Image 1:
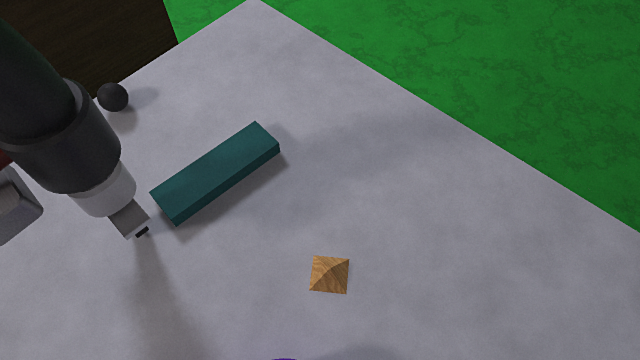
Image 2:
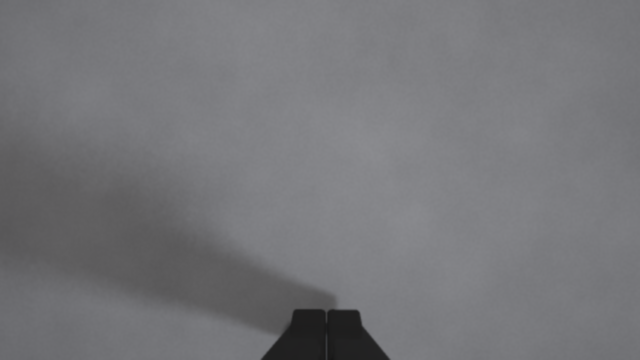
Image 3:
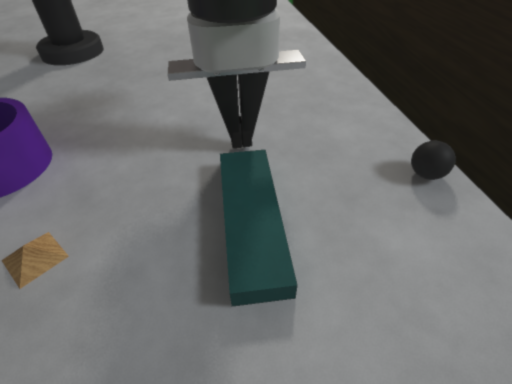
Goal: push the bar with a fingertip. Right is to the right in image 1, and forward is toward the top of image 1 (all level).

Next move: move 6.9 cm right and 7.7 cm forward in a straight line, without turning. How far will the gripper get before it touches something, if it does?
About 2.1 cm
